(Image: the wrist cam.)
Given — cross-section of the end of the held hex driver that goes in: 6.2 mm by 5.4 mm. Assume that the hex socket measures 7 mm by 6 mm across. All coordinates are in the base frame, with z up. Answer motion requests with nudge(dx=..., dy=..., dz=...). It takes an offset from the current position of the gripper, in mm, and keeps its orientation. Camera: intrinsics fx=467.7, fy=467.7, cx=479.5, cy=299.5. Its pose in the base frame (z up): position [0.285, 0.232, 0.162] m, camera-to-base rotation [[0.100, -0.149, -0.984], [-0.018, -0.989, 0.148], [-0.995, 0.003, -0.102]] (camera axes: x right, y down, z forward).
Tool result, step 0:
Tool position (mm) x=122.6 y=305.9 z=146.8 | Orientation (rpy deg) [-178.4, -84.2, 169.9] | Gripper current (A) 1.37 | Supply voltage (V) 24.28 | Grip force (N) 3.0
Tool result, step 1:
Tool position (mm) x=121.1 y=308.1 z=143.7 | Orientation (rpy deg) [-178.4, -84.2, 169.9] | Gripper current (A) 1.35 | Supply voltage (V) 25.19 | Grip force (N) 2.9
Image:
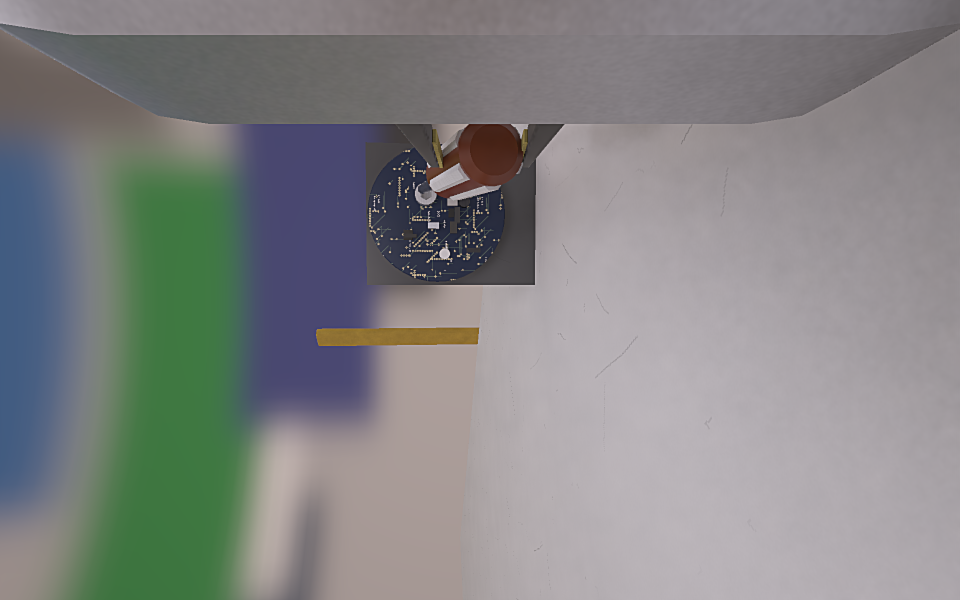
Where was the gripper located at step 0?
x=122.6 y=305.9 z=146.8

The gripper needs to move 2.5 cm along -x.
nudge(dx=-25.0, dy=0.0, dz=0.0)
